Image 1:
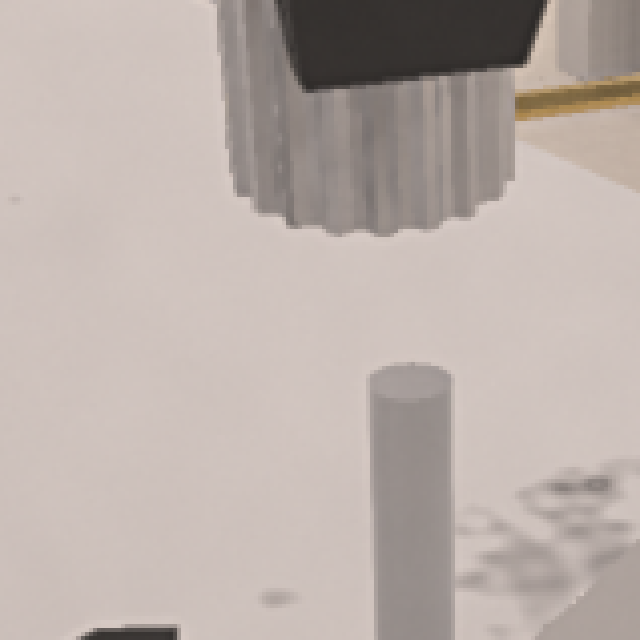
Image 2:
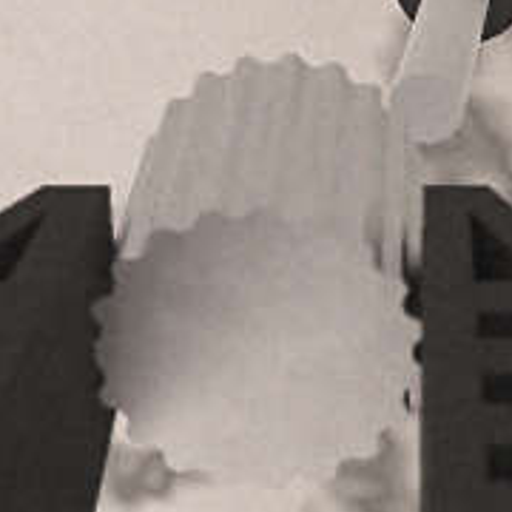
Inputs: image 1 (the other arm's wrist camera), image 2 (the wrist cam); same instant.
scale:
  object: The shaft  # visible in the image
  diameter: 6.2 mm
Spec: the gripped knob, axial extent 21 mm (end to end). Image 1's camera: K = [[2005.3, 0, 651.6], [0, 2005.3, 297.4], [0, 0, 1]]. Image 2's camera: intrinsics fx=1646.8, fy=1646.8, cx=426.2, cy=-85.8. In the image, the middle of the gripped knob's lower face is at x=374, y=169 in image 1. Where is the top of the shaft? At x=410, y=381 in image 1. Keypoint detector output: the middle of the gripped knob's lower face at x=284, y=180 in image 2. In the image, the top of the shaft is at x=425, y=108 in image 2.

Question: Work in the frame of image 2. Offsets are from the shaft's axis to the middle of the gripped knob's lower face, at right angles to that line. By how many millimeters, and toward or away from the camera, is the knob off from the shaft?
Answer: 3 mm away from the camera.
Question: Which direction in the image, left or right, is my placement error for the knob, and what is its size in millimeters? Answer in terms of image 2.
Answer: Left, 8 mm
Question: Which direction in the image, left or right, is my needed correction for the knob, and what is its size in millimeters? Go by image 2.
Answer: Right, 8 mm
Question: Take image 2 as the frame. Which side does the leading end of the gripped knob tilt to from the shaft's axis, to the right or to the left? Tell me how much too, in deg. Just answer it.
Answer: 7 deg left
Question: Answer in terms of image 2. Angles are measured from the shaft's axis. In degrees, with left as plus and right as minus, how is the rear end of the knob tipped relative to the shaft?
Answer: -7°
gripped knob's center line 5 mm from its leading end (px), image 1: x=371, y=107
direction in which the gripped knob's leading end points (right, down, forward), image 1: [-0.03, 0.86, 0.51]
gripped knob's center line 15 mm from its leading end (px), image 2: x=265, y=295
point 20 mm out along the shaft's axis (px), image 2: x=390, y=229
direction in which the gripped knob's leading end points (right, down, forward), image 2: [0.00, -0.35, 0.94]
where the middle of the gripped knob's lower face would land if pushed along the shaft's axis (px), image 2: x=316, y=105
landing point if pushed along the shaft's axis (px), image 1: x=379, y=333
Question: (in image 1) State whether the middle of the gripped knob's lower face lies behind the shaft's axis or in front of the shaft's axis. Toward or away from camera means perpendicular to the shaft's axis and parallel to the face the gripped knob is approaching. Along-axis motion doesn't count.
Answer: behind
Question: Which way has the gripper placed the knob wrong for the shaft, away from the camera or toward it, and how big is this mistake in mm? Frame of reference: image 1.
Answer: Away from the camera, 9 mm.
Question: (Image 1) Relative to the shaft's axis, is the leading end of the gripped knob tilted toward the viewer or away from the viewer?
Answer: away
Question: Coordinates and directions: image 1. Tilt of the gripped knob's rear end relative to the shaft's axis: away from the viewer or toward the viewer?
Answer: toward
